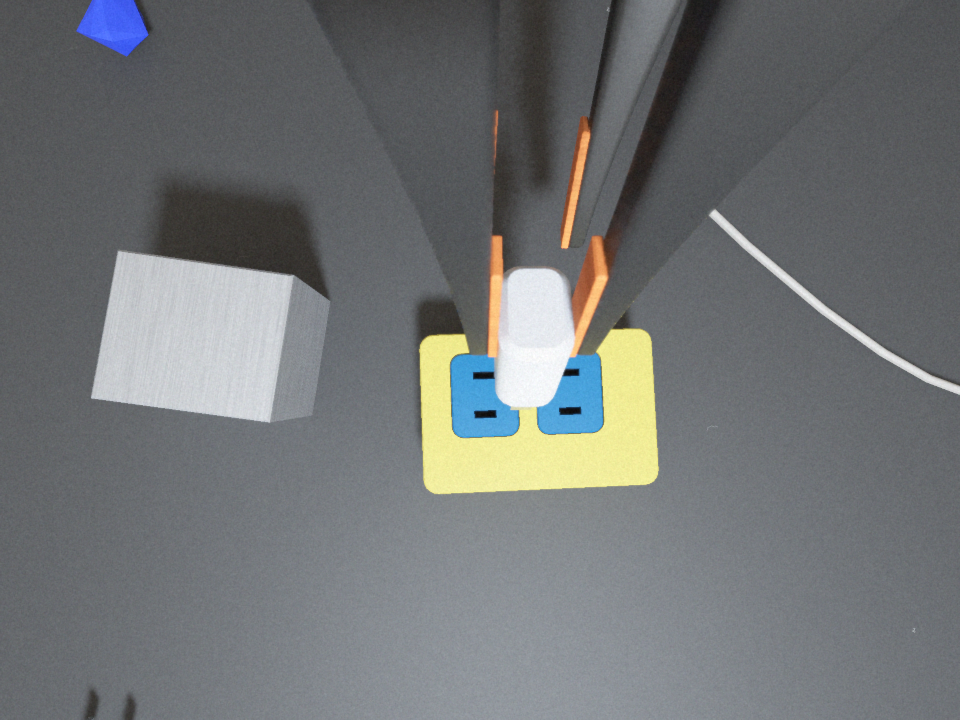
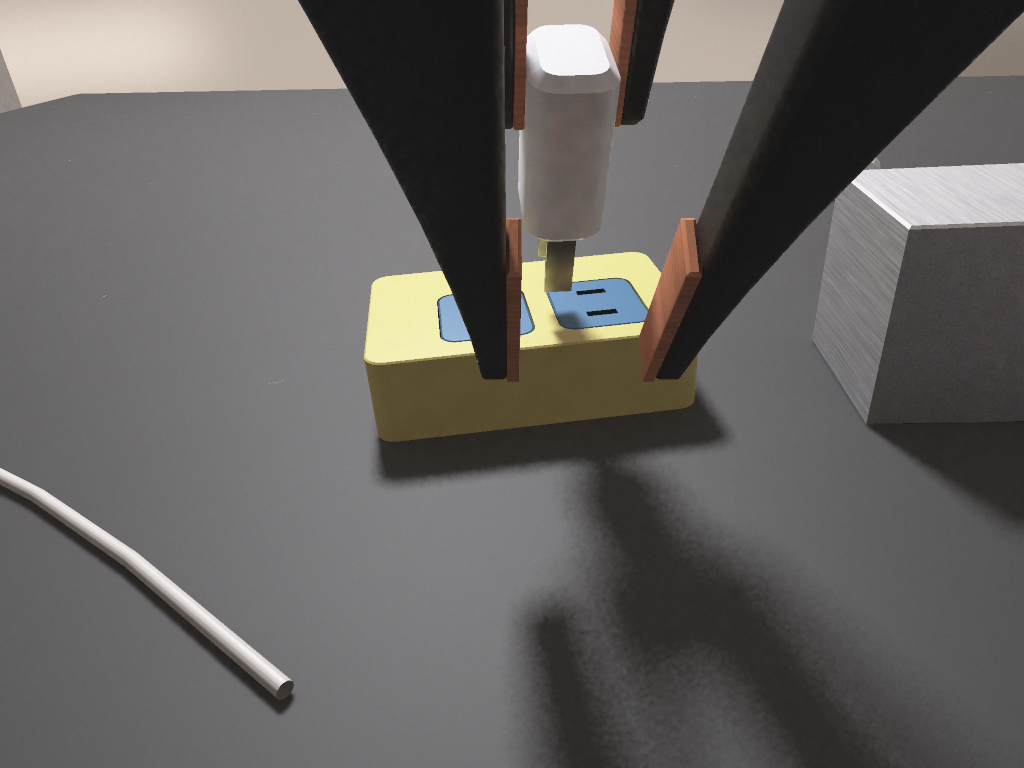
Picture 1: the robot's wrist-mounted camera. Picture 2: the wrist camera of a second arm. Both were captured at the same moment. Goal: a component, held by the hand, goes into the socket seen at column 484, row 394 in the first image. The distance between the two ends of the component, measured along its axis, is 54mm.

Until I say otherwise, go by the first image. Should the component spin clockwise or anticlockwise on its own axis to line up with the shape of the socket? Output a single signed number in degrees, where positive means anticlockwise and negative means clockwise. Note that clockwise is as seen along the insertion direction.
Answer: 3
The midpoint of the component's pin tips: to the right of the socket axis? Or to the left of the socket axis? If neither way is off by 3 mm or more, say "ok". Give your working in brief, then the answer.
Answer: Leading end at [520, 388], socket at [484, 394]
Gap along the axis ≈ 9.5 mm
Pushed straight in, it lands at [516, 388]
Its miss has a component of 32.0 px to the right
Scale that way ≈ 3.04 px/mm
Offset = 32.0 / 3.04 = 10.5 mm
Final answer: right
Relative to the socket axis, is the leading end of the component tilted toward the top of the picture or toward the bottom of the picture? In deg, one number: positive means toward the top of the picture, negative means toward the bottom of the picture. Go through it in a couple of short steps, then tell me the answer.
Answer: Leading end at [520, 388]
50 mm back along its center line: [534, 315]
If it were straight, that would be at [545, 387]
The difference has a component of 72.9 px toward the top of the picture
At about 4.43 px/mm, that's 72.9 / 4.43 = 16.5 mm
Its back end leans asin(16.5 / 50) = 19° that way, so its leading end points toward the bottom of the picture
Final answer: -19
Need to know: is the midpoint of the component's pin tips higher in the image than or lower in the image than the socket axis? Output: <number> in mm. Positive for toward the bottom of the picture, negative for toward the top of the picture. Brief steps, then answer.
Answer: Leading end at [520, 388], socket at [484, 394]
Gap along the axis ≈ 9.5 mm
Pushed straight in, it lands at [516, 388]
Its miss has a component of 6.1 px toward the top of the picture
Scale that way ≈ 3.05 px/mm
Offset = 6.1 / 3.05 = 2.0 mm
Final answer: -2.0
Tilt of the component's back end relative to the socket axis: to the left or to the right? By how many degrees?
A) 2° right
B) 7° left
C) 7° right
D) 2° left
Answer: D
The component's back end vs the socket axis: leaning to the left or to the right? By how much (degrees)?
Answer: 2° left
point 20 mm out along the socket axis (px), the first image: [488, 395]
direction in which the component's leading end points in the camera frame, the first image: [0.00, 0.38, 0.92]
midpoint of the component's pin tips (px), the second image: [554, 272]
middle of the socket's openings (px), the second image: [596, 301]
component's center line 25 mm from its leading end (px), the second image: [560, 182]
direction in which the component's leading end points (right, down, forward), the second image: [-0.01, 0.65, 0.76]
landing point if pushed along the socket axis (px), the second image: [555, 308]
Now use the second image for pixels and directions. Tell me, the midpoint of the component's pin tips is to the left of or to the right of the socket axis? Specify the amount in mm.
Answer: 10.1 mm left
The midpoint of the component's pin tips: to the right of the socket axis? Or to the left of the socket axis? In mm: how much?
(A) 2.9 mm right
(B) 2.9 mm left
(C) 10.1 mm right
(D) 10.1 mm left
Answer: D
